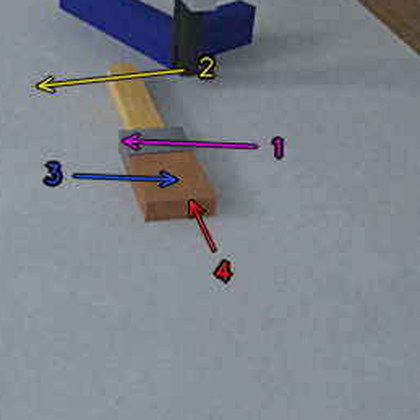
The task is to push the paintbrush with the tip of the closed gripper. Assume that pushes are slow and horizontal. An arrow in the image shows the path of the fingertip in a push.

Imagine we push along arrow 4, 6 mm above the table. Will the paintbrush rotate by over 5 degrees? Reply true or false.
false
